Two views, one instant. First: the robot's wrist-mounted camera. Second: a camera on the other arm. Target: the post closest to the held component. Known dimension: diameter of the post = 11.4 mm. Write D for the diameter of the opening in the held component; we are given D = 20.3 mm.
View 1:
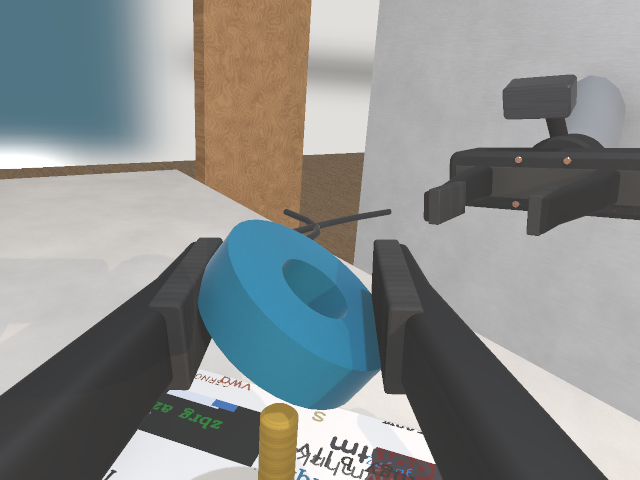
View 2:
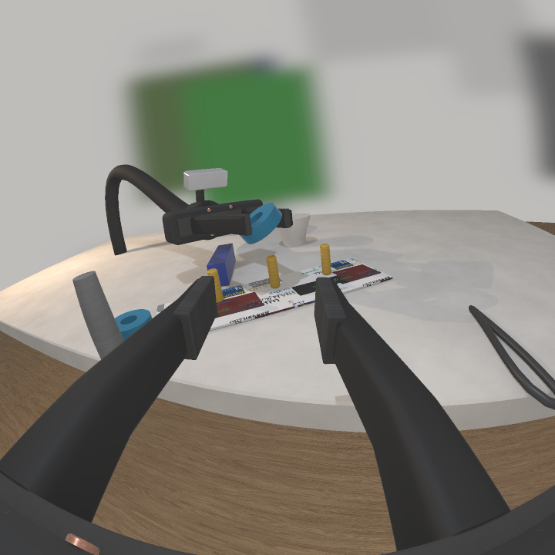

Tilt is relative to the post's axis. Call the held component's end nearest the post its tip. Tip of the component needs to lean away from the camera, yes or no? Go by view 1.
No
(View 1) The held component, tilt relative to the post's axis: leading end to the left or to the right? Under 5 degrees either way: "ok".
Left
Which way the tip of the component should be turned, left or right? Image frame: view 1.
It should be turned to the right.
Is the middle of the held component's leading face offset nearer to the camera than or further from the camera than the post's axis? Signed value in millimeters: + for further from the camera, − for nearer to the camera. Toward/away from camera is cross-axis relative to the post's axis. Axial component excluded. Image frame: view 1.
-6
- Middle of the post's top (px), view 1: (279, 412)
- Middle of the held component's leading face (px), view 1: (282, 325)
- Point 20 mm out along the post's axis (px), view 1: (282, 353)
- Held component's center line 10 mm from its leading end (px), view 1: (304, 300)
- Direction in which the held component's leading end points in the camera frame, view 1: [-0.59, 0.72, 0.36]
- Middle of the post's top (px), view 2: (270, 256)
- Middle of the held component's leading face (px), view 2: (263, 227)
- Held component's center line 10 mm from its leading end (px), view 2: (258, 221)
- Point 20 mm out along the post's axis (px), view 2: (268, 238)
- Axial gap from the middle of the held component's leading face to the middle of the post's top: 32 mm
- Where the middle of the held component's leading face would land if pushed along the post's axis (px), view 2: (268, 255)
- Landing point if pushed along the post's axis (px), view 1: (277, 425)
